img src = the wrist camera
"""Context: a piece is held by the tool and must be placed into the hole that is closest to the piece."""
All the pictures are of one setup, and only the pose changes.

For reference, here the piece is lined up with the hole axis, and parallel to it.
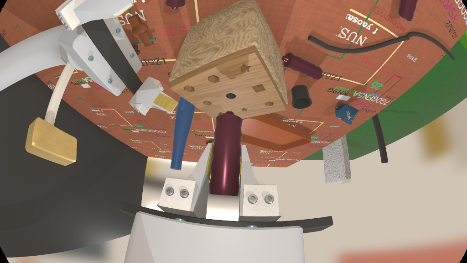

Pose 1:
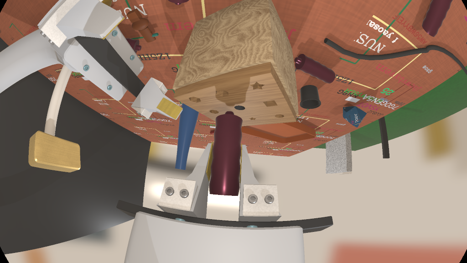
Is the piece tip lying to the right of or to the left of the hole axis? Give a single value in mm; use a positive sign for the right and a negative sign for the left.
-7.6
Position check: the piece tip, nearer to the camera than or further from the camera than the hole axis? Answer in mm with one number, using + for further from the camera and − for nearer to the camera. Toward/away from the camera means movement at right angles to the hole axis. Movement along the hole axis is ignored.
2.7
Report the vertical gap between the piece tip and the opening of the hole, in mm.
4.2
